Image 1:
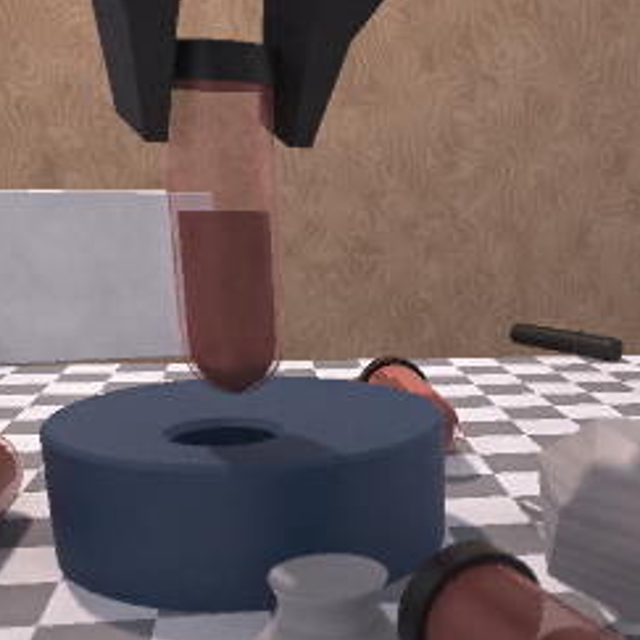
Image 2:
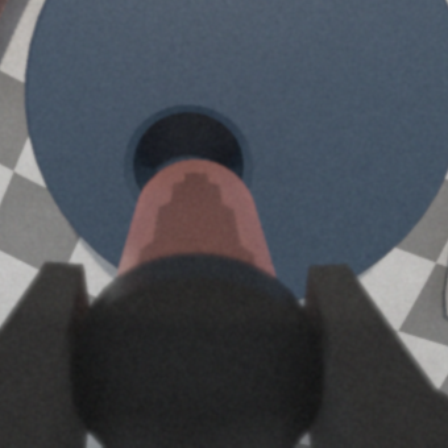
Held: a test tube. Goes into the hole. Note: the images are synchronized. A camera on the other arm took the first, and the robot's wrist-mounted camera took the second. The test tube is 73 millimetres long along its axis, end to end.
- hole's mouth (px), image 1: (224, 431)
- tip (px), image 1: (236, 392)
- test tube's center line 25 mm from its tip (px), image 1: (228, 283)
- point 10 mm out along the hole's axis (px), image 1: (221, 390)
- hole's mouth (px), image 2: (188, 168)
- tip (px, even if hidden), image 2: (195, 202)
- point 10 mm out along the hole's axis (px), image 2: (187, 179)
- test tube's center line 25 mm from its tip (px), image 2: (195, 242)
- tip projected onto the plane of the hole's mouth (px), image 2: (195, 188)
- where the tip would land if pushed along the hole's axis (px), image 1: (238, 434)
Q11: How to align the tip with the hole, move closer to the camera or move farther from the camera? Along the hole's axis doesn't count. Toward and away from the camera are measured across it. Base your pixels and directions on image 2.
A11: closer
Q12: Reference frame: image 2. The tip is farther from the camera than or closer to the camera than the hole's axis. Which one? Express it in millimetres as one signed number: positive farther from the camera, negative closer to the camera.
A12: 5
